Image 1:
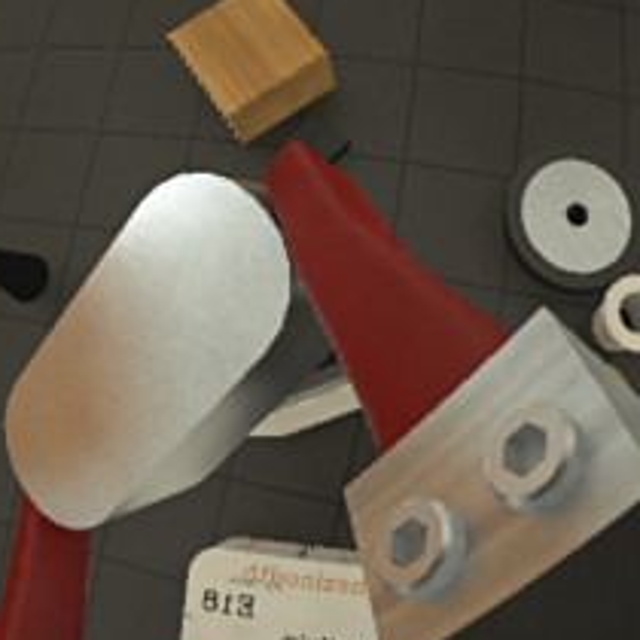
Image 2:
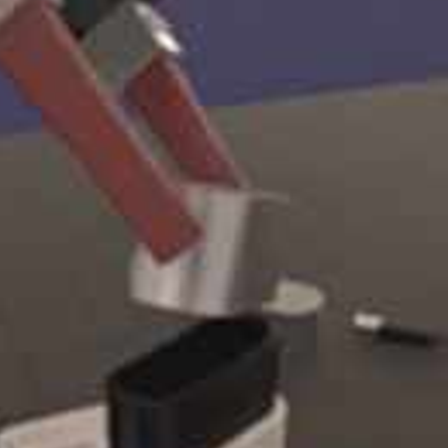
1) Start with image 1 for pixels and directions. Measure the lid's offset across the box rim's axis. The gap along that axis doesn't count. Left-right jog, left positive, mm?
-6.2 mm

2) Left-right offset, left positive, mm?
6.2 mm

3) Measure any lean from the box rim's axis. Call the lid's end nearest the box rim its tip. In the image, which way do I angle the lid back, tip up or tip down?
Tip down

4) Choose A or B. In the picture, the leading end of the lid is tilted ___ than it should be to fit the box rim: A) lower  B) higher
B

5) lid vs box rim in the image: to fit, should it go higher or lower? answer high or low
high

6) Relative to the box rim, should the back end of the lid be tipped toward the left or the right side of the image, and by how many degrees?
Toward the right side, 18 degrees

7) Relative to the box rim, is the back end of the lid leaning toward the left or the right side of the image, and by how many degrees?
Toward the left side, 18 degrees

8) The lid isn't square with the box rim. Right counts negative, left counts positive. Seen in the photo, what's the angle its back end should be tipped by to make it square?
-18°

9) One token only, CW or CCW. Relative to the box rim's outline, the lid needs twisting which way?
CW
